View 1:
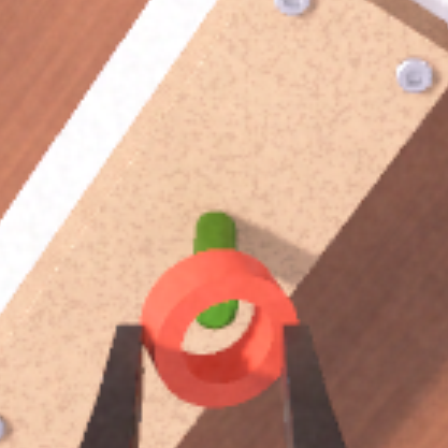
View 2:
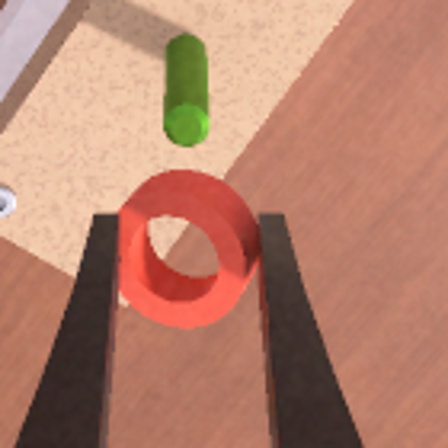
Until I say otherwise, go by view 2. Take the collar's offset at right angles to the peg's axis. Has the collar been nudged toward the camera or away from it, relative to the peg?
Away from it

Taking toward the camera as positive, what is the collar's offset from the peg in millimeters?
-8 mm

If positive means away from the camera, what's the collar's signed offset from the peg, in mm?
+8 mm

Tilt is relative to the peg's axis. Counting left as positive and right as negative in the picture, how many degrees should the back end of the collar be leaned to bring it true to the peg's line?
-18°

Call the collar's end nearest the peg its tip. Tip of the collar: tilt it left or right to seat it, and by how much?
Left by 18°

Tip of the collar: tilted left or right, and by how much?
Right by 18°
